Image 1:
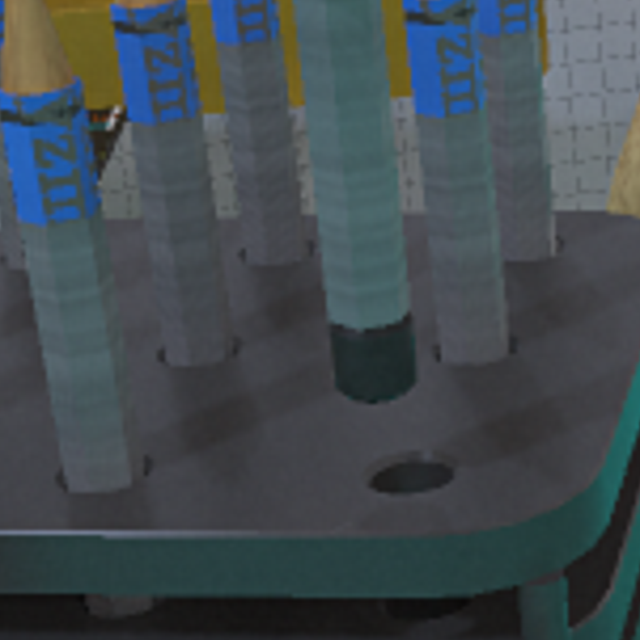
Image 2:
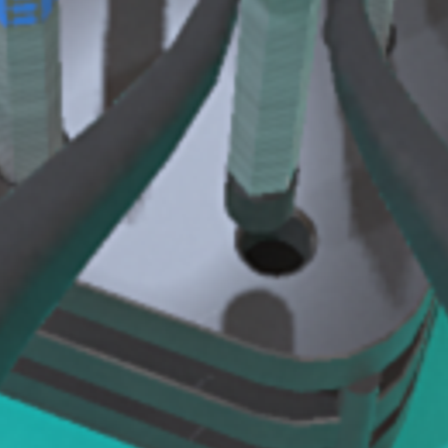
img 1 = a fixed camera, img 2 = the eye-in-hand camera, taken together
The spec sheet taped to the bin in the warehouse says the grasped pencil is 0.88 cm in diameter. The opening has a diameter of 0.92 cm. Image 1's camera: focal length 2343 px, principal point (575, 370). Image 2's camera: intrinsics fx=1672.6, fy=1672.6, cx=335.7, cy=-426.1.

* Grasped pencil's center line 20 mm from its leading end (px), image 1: (359, 213)
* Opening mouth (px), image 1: (411, 472)
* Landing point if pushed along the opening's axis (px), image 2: (254, 256)
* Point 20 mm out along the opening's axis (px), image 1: (391, 301)
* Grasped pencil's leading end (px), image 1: (377, 389)
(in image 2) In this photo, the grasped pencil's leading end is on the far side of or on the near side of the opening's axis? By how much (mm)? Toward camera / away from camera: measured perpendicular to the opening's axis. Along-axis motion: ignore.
2.7 mm to the near side
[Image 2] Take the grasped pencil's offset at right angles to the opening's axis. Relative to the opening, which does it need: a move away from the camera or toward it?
away
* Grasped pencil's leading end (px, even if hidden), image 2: (258, 204)
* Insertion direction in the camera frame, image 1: [0.08, 0.92, 0.39]
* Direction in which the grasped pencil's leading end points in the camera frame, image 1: [0.06, 0.90, 0.43]
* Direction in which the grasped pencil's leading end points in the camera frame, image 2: [-0.09, 0.78, 0.62]
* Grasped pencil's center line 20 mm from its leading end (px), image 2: (269, 110)
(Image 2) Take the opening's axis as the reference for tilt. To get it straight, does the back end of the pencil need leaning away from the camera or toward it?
Away from the camera
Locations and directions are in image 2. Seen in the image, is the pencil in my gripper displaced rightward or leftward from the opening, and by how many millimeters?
Leftward, 2.6 mm
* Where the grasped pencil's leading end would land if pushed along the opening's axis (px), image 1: (388, 485)
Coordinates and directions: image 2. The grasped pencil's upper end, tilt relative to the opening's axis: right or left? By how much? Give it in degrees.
1 degree right
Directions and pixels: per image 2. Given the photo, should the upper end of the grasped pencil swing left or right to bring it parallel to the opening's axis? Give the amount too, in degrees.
1 degree left
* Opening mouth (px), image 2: (276, 238)
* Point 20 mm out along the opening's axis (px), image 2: (285, 145)
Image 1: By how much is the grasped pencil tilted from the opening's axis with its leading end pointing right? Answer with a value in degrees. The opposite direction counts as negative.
-1
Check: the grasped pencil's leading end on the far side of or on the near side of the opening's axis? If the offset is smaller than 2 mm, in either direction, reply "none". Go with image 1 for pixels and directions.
Near side
